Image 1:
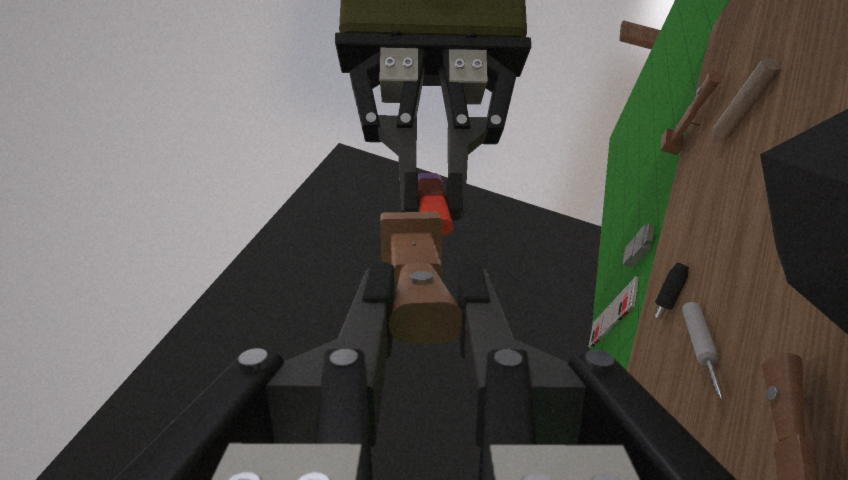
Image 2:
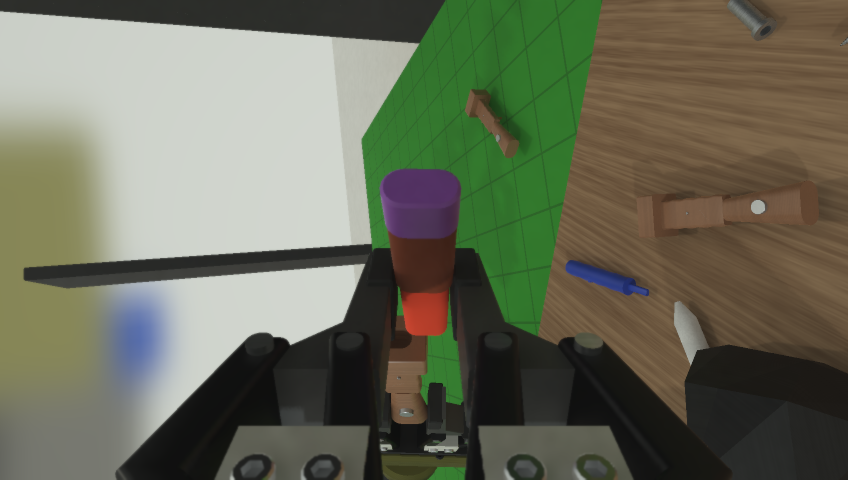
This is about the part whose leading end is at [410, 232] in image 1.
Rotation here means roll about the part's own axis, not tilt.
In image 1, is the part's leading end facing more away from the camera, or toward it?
Away
